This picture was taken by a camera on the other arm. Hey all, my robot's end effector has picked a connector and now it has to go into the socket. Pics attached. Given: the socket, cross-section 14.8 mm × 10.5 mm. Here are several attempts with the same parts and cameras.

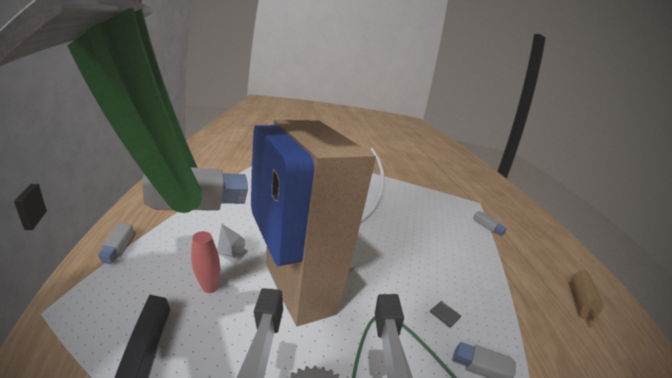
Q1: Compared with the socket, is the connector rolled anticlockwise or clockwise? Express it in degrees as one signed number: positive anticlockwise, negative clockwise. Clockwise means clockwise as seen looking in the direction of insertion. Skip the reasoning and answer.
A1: -12

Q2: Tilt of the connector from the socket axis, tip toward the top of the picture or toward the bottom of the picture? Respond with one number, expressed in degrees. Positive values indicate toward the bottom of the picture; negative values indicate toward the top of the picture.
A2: 6

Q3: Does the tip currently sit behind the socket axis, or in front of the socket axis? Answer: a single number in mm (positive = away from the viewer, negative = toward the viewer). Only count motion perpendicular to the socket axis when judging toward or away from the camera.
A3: 4.0

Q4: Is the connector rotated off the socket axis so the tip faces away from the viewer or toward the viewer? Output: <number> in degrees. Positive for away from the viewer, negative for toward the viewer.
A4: 4
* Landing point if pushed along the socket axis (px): (273, 188)
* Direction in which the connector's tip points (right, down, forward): [0.84, 0.02, 0.54]
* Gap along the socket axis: 15.7 mm

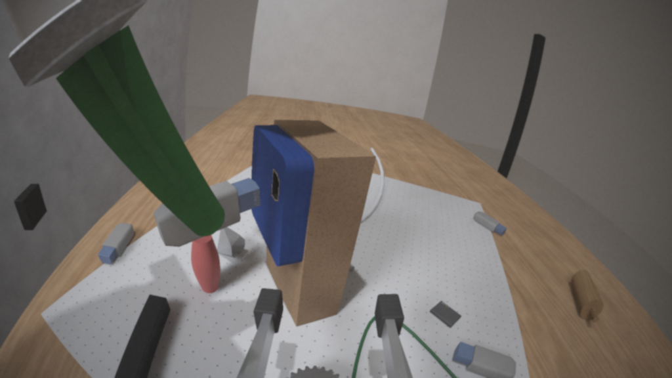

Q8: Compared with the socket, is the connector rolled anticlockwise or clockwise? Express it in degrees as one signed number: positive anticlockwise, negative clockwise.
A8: 1

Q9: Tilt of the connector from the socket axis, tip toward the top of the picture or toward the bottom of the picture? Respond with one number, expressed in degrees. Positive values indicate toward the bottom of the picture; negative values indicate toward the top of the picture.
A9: -13

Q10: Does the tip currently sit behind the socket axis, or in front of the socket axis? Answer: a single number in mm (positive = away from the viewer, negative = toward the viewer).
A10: 1.2

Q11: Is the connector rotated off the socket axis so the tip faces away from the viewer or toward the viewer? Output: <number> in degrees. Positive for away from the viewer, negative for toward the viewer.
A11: 14
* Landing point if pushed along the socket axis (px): (275, 191)
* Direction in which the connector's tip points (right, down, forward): [0.68, -0.30, 0.67]
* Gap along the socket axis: 10.9 mm

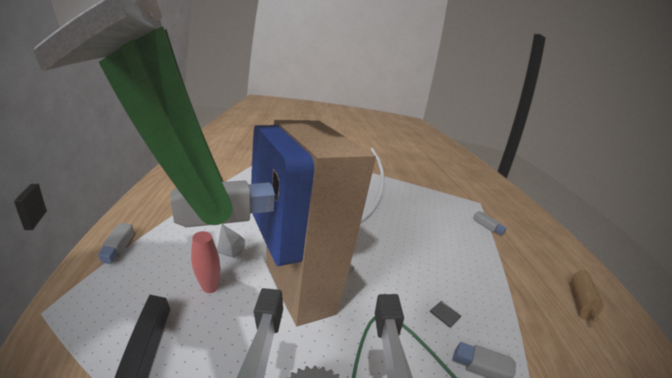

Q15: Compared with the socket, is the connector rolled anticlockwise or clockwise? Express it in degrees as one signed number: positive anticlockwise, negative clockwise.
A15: 0

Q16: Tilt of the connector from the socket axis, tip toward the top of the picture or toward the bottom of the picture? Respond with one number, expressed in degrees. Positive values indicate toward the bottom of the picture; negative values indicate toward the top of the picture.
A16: 1

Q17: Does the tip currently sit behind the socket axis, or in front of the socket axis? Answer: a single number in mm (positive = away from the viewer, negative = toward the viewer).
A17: 2.8

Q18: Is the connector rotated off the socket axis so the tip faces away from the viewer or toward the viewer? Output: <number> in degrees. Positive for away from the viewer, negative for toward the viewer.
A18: -1
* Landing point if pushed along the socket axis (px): (275, 198)
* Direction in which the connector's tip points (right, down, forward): [0.88, -0.07, 0.46]
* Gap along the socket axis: 1.7 mm

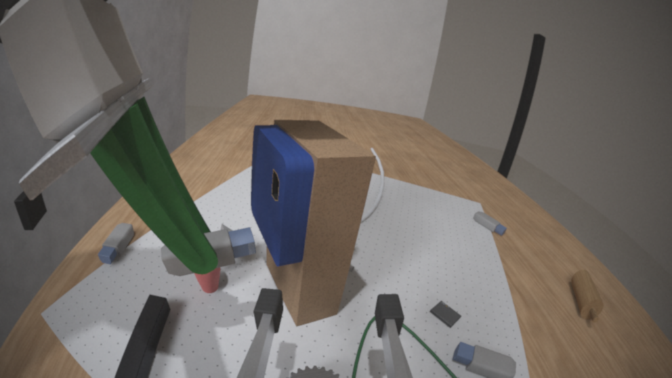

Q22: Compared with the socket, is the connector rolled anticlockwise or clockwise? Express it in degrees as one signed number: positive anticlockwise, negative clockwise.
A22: -8

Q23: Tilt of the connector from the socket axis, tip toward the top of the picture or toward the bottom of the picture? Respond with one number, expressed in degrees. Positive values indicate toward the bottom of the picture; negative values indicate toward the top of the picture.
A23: -5

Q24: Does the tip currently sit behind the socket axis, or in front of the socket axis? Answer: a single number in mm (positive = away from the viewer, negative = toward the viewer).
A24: 18.1

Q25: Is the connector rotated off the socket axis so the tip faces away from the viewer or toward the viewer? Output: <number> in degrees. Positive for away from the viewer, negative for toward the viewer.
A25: -4
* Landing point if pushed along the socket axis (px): (272, 238)
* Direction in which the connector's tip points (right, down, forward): [0.88, -0.18, 0.43]
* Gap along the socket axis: 11.9 mm
